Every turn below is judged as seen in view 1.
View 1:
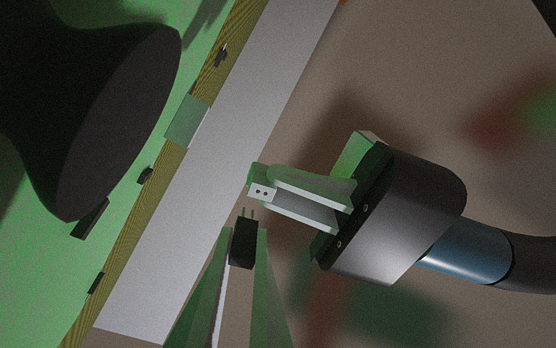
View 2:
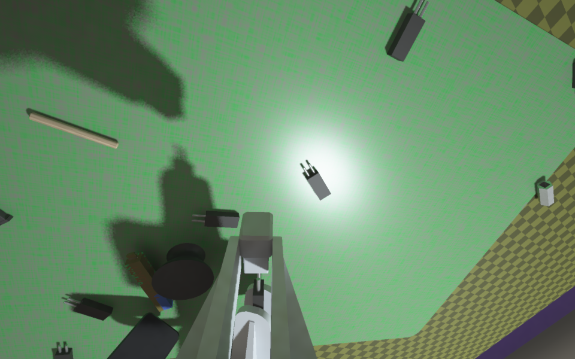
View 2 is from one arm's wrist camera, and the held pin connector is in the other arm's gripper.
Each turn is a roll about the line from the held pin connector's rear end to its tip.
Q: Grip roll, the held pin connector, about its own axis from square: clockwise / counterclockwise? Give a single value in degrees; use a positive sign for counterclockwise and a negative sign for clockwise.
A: -15
